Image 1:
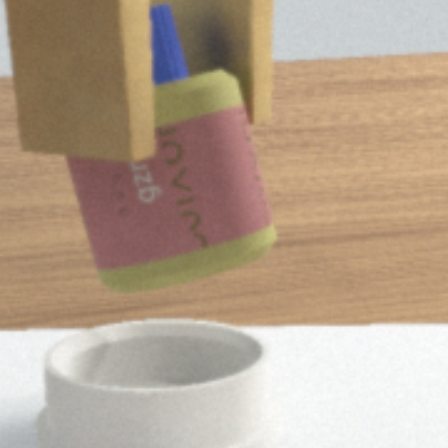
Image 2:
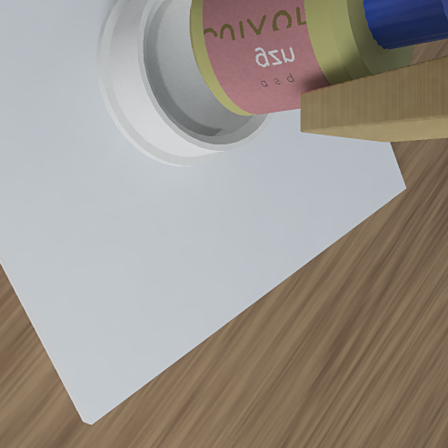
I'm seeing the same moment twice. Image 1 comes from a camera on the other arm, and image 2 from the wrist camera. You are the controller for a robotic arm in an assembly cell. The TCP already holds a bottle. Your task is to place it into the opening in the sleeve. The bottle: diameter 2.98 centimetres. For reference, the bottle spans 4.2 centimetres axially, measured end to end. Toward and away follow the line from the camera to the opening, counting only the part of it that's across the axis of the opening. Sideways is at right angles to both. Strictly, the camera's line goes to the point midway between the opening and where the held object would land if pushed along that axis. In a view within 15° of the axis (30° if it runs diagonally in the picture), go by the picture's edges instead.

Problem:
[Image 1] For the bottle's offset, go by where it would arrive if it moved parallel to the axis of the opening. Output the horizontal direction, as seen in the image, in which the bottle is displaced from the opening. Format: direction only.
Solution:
right
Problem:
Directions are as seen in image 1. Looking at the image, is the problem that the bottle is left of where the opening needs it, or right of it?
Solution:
It's right of it.
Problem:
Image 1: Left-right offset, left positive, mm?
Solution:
-6.3 mm
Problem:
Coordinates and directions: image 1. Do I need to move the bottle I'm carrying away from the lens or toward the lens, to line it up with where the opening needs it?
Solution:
I need to move it away from the lens.
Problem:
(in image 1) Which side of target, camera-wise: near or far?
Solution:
Near.
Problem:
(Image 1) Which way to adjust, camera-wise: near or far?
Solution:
Far.
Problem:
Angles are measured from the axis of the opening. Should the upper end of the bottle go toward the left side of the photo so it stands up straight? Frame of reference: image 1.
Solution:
No
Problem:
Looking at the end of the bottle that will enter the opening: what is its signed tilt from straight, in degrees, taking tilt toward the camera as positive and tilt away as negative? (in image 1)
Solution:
9°
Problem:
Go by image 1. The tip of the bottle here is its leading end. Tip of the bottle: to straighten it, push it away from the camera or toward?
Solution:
Away
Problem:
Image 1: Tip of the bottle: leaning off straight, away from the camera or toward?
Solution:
Toward
